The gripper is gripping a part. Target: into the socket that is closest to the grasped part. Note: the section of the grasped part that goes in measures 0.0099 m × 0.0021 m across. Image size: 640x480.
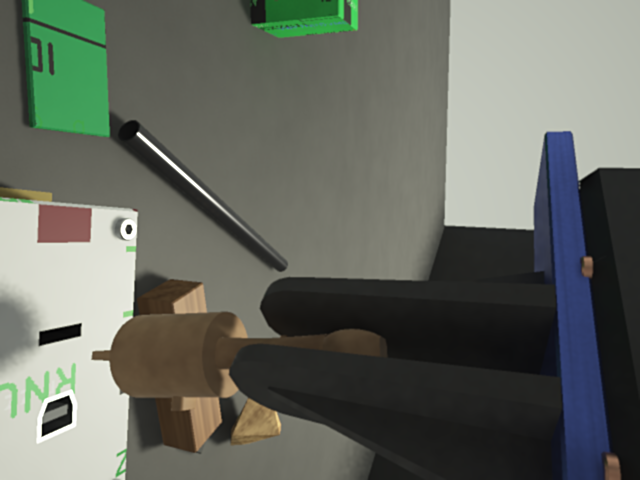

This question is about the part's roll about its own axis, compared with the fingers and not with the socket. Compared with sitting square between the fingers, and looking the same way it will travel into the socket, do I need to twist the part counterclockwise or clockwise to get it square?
clockwise
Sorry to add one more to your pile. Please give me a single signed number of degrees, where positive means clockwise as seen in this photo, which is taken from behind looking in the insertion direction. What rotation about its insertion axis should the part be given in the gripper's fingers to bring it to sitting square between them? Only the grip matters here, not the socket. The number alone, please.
29.7
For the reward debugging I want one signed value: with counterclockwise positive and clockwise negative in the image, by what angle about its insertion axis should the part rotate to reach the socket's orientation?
15.5°
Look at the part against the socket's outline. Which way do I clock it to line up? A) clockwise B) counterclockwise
B
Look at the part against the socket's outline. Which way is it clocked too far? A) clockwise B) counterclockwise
A
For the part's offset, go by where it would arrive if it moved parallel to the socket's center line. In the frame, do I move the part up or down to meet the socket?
up
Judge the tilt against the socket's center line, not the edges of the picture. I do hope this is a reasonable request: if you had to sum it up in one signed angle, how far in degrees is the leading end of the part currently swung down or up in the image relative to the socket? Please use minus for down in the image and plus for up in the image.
-9.6°
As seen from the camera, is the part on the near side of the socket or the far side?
far
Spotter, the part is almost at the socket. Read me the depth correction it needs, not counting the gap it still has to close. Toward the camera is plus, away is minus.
+3 mm
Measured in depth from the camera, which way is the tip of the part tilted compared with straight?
Toward the camera
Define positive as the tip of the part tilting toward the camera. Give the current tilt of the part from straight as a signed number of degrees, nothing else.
3.7
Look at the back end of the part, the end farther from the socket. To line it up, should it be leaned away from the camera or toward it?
Toward it
